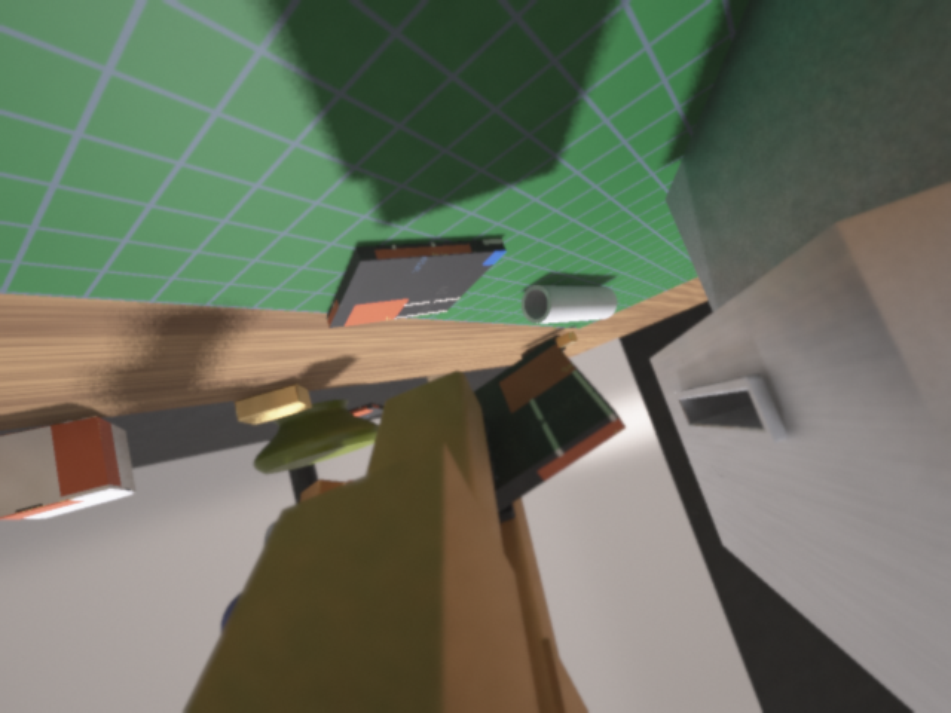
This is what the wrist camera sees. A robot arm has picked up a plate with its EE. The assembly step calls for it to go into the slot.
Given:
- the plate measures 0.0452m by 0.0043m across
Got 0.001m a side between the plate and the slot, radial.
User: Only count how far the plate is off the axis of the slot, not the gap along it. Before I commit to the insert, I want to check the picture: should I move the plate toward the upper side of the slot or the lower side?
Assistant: Move it toward the lower side in the picture.
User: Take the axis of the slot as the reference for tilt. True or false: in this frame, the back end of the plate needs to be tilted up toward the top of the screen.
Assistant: True
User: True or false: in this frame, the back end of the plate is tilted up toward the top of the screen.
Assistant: False
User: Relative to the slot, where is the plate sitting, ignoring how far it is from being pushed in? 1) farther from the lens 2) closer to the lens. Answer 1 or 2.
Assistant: 1
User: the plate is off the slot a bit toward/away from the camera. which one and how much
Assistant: away, 5.6 mm
